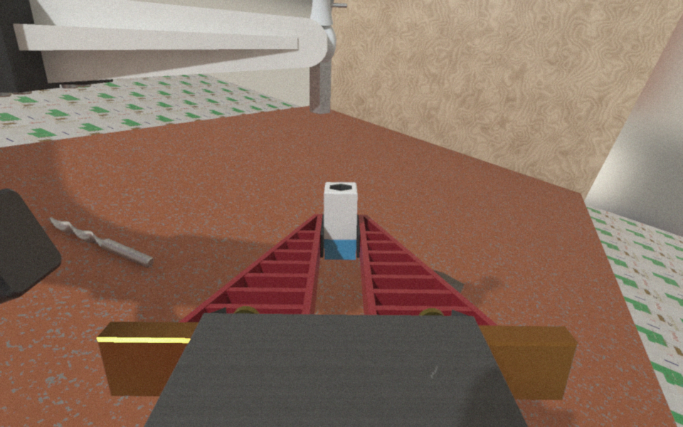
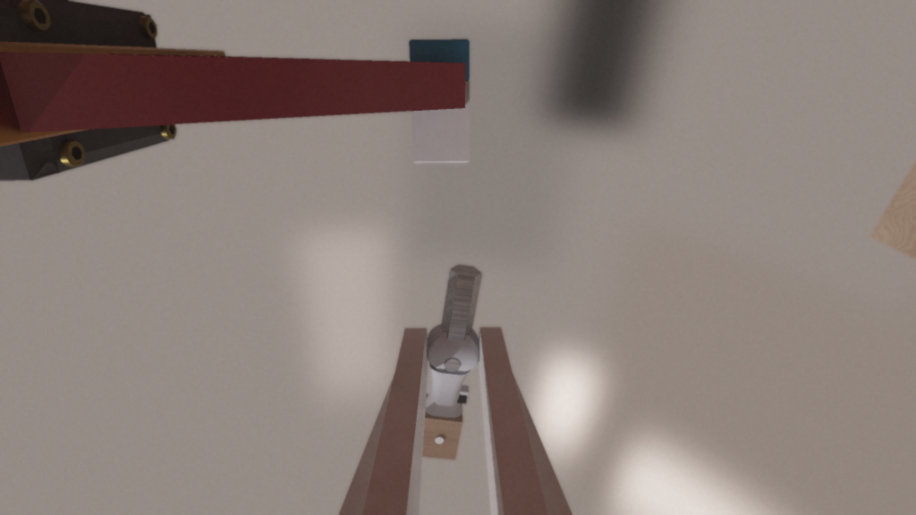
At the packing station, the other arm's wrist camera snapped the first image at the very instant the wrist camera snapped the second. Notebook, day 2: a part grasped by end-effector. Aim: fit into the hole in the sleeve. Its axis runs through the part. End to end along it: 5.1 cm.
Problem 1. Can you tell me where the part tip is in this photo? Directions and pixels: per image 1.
[320, 110]

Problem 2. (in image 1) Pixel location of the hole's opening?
[340, 187]

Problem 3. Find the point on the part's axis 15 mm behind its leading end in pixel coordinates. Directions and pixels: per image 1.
[320, 61]

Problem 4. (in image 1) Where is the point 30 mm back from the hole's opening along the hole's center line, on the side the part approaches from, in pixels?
[342, 92]

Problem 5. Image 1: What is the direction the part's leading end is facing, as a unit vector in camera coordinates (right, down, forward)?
[-0.04, 0.87, 0.50]

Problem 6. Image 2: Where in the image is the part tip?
[466, 270]

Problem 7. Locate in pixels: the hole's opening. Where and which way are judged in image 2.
[441, 158]

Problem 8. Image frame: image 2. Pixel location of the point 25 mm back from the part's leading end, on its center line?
[450, 363]

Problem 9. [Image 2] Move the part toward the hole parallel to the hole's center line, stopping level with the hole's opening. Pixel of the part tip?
[466, 164]

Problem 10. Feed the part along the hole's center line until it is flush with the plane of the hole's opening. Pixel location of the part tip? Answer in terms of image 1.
[320, 182]

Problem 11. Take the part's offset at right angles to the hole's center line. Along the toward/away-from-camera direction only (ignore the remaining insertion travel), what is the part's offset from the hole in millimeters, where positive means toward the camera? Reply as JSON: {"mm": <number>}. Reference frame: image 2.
{"mm": 7}

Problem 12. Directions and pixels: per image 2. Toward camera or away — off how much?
7 mm toward the camera.

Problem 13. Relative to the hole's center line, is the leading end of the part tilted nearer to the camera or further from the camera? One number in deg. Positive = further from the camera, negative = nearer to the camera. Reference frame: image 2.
-1

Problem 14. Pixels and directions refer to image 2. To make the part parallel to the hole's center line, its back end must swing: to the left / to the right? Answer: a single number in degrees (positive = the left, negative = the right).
-9

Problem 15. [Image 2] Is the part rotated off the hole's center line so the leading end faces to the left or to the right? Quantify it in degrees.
9° right

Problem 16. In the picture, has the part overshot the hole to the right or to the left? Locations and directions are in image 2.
It has overshot to the right.

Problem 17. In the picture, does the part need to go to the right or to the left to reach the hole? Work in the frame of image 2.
It needs to go to the left.

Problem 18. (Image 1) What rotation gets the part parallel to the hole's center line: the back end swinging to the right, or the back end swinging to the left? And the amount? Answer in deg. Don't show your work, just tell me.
1° left
